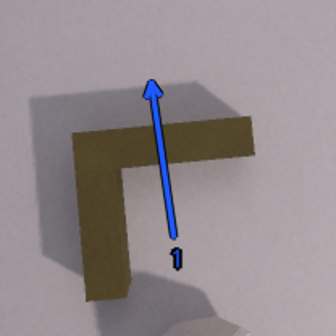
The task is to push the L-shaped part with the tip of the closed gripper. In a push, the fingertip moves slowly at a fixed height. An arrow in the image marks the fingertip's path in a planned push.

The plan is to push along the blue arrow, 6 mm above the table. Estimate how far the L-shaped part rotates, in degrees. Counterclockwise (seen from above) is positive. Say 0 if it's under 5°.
30

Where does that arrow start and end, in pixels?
From (173, 236) to (151, 82)
